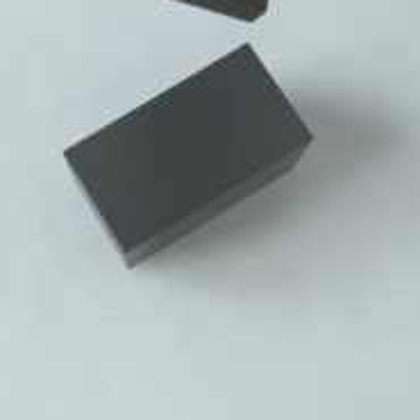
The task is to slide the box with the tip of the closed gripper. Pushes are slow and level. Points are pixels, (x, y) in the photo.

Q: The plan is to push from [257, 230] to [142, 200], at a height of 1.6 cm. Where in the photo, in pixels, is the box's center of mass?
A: [185, 161]

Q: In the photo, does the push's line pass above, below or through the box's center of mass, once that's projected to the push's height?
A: Below it

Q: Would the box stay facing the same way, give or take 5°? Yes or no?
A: No
